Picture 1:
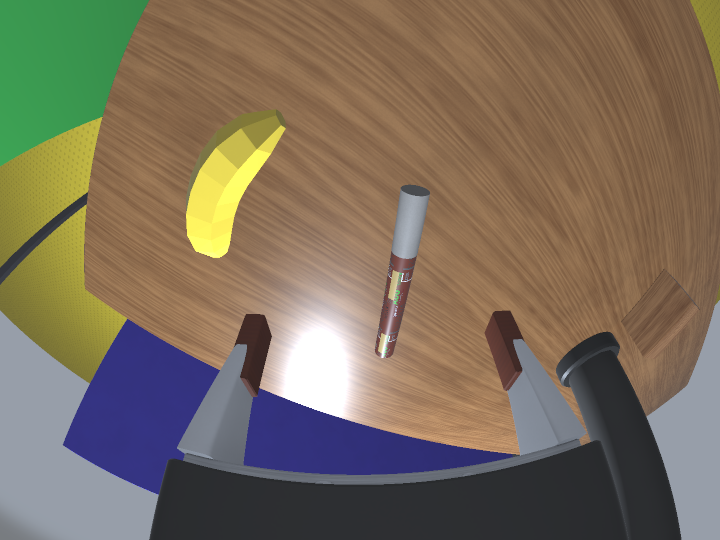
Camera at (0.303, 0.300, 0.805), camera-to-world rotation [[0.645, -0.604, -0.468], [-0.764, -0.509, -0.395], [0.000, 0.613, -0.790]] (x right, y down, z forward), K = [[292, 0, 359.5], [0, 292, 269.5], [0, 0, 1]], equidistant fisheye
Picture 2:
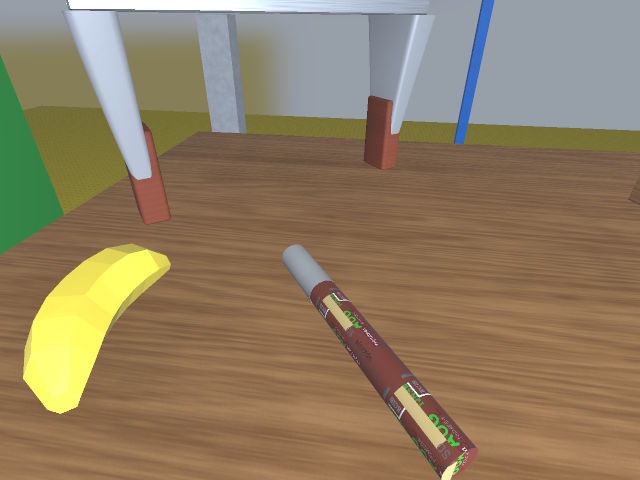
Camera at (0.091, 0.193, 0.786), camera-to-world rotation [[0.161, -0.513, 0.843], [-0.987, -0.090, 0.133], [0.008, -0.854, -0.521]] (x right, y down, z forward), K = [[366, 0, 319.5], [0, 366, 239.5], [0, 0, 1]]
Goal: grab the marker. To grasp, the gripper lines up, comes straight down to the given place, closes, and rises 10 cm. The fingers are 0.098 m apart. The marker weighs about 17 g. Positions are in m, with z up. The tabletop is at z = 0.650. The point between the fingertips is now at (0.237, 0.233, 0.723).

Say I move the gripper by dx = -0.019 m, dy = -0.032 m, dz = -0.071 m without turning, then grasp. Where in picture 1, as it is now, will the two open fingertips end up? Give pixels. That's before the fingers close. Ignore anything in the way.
(320, 283) and (459, 281)

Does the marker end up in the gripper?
Yes.
